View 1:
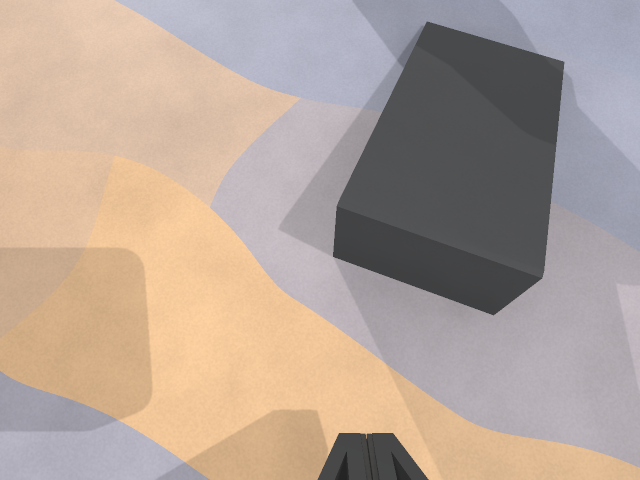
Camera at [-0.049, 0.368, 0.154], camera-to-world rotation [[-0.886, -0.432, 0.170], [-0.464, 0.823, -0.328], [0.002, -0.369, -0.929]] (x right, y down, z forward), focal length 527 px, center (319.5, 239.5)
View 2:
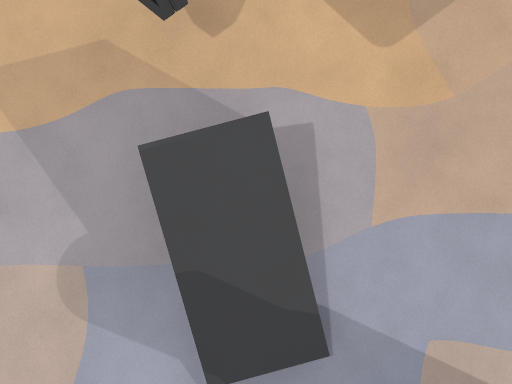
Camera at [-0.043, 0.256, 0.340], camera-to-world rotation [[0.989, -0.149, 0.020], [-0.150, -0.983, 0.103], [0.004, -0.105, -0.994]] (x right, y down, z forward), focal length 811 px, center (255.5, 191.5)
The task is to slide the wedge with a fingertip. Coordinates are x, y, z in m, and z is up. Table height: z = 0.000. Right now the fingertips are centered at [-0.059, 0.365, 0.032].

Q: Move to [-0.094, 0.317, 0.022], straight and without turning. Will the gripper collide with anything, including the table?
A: No

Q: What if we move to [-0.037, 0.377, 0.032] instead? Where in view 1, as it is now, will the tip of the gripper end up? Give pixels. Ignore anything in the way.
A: [250, 458]

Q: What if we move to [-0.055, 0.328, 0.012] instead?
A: [403, 320]
